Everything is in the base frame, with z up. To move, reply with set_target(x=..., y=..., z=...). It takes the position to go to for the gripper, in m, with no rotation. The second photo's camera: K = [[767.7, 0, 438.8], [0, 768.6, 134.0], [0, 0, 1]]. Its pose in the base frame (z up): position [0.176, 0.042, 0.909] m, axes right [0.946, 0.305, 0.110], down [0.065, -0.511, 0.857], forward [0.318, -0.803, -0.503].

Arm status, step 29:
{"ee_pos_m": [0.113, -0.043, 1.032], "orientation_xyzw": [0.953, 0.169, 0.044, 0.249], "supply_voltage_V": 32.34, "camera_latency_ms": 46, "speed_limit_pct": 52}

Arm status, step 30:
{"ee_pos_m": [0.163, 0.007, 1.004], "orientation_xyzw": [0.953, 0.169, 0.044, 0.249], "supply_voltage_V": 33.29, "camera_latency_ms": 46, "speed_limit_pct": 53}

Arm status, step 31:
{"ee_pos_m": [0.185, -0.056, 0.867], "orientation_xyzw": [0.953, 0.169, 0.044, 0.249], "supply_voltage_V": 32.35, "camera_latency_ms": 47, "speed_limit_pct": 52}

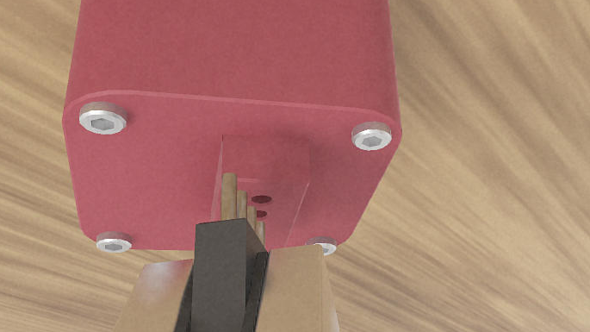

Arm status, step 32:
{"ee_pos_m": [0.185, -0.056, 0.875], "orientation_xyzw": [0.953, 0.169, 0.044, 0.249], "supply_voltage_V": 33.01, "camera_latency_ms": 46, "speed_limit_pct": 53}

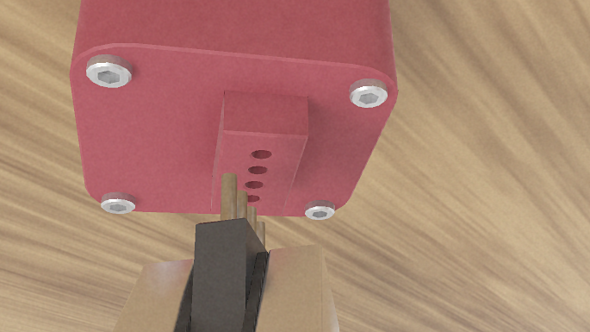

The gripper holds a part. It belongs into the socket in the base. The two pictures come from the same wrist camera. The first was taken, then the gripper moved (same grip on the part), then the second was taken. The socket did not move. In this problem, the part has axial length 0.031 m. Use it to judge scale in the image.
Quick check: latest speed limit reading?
53%

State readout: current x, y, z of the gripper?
[0.185, -0.056, 0.875]

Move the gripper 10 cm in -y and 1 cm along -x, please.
set_target(x=0.175, y=-0.156, z=0.875)
